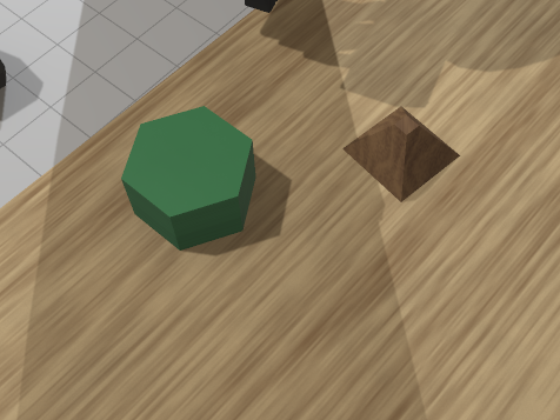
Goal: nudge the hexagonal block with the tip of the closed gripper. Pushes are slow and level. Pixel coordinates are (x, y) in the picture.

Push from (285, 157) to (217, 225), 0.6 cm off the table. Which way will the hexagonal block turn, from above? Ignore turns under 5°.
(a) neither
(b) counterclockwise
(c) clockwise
c
